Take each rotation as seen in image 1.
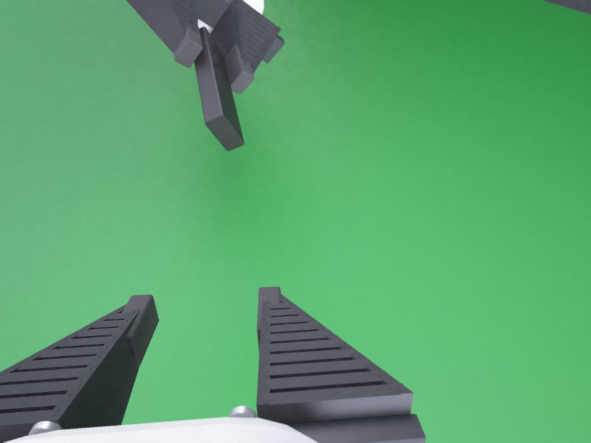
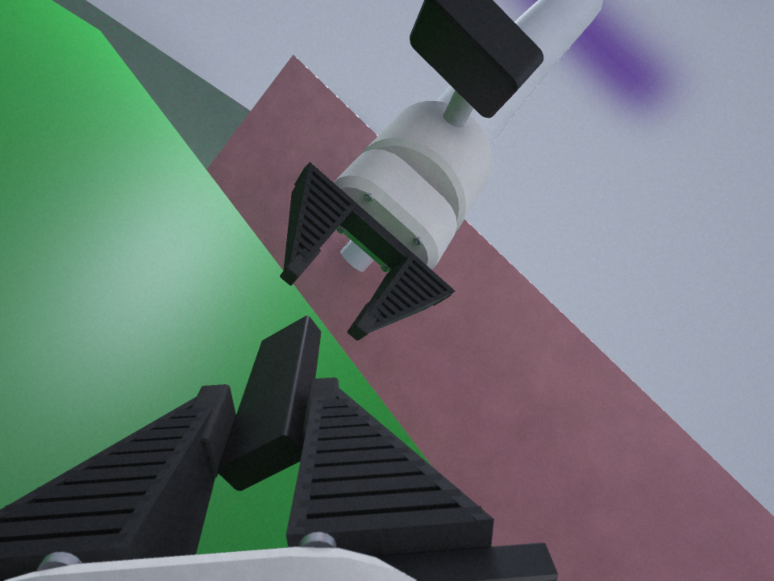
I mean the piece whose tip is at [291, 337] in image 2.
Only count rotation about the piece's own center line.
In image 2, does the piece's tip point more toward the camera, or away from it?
Away
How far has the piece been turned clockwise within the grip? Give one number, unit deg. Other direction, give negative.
+29
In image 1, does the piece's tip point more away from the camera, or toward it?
Toward
